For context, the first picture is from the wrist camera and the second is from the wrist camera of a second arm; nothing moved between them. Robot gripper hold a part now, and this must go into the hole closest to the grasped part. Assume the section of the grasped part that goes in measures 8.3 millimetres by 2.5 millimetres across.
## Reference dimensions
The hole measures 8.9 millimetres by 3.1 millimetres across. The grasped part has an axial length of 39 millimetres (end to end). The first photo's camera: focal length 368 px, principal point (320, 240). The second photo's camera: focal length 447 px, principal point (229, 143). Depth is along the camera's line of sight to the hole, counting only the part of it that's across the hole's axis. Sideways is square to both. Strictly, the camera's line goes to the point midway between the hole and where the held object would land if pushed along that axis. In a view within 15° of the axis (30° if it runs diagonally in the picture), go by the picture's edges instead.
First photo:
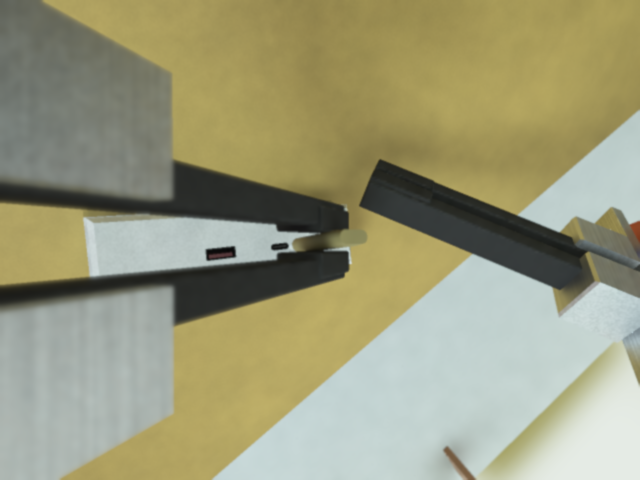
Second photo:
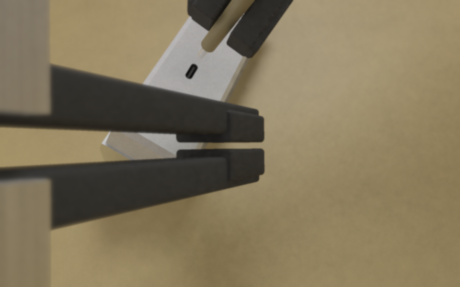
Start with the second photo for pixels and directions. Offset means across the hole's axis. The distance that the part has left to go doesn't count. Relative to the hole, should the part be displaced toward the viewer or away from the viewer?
Away from the viewer

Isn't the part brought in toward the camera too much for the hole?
Yes

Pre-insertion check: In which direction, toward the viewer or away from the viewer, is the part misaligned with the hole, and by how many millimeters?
Toward the viewer, 1.7 mm

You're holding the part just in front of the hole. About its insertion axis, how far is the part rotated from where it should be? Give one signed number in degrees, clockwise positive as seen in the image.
+5°

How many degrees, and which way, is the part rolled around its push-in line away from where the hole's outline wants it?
5° clockwise.

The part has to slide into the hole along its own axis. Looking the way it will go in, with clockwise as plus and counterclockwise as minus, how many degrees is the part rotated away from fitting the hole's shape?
+5°

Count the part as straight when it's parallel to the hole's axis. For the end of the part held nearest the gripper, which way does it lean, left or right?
right

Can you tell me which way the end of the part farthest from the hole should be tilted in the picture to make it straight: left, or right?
Left

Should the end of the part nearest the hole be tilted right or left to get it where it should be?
right
